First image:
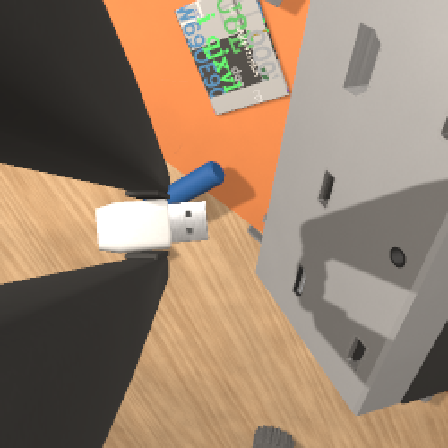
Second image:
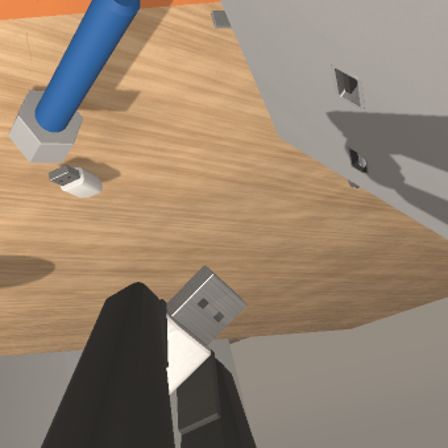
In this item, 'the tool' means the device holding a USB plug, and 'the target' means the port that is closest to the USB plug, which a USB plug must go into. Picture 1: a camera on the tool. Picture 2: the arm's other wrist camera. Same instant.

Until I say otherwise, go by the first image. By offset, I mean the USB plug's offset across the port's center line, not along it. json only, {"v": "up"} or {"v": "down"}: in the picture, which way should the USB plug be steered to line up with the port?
{"v": "up"}
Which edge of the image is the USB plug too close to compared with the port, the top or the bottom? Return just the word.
bottom
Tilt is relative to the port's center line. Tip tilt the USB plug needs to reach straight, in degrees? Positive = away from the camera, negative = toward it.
+7°
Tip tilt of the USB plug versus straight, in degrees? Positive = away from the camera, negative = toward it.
-7°
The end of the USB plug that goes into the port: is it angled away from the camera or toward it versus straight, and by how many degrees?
Toward the camera, 7°
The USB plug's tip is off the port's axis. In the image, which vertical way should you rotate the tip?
Up
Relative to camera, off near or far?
Near
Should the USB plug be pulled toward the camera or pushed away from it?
pushed
